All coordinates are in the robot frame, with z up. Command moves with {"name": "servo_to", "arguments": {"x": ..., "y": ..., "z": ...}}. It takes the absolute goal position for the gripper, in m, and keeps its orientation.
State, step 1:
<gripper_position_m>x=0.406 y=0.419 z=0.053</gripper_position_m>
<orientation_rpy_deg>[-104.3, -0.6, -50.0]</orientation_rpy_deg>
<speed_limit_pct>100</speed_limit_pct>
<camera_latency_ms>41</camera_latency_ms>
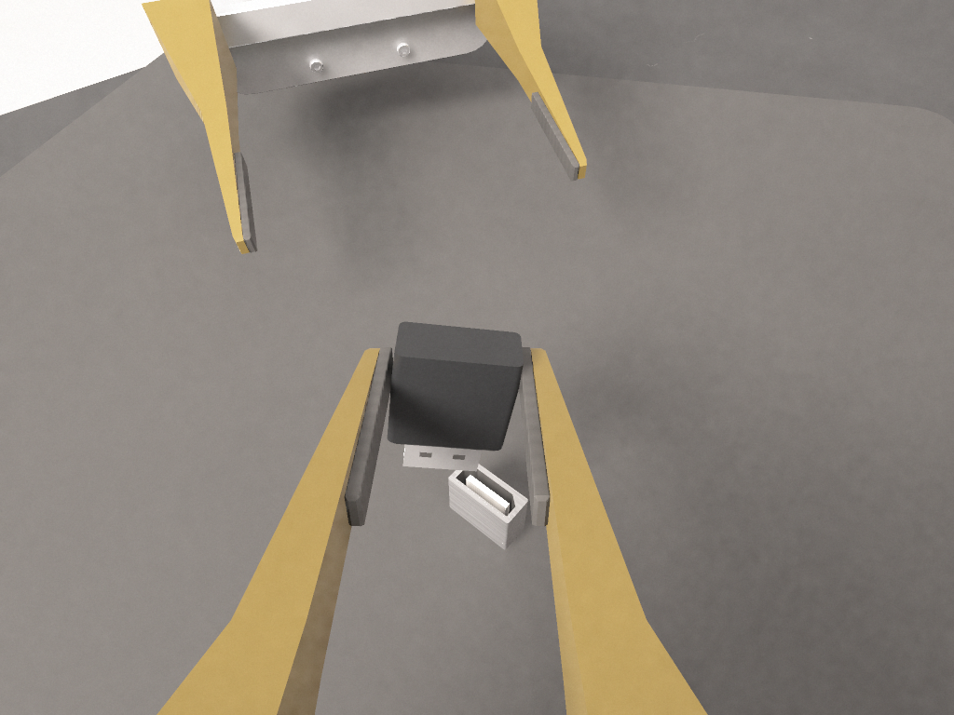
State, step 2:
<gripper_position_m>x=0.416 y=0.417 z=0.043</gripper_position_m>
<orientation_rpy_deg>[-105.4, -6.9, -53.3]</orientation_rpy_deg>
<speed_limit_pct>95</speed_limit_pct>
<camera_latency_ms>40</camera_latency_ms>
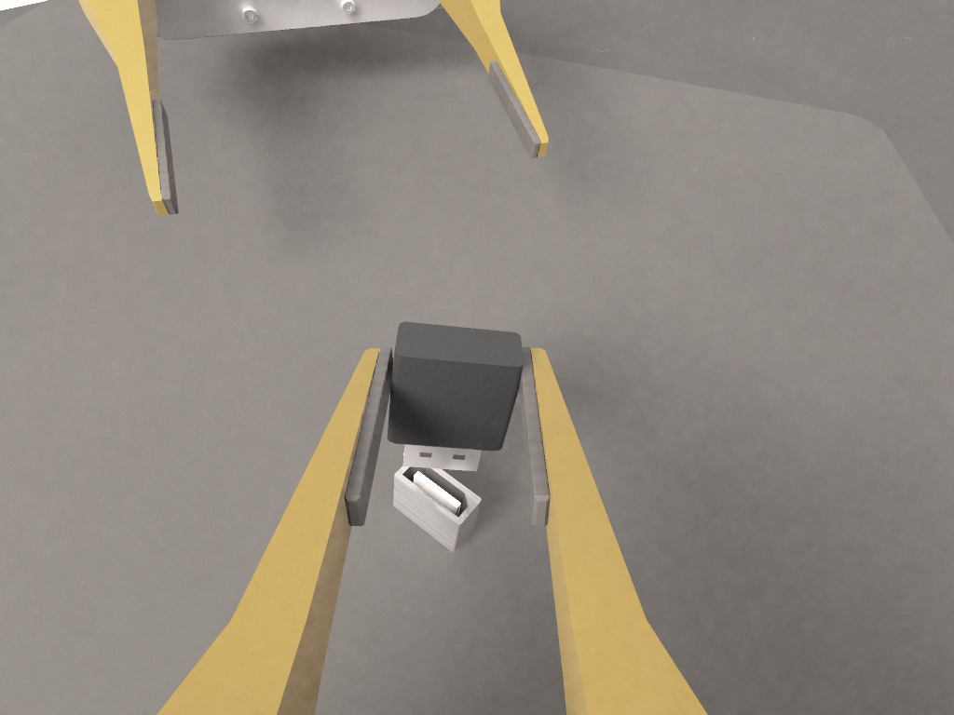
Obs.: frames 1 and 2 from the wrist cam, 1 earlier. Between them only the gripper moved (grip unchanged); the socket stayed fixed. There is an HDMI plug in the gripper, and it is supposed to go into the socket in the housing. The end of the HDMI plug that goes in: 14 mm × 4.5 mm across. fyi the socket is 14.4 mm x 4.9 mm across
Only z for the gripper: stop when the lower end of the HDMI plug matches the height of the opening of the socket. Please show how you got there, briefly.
Now at x=0.416 y=0.417 z=0.043
Move by x=0.000 y=0.000 z=-0.008
x: 0.416 + 0.000 = 0.416
y: 0.417 + 0.000 = 0.417
z: 0.043 - 0.008 = 0.035
=> {"name": "servo_to", "arguments": {"x": 0.416, "y": 0.417, "z": 0.035}}
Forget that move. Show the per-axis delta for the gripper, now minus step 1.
x=0.010 y=-0.002 z=-0.010
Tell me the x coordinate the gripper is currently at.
0.416
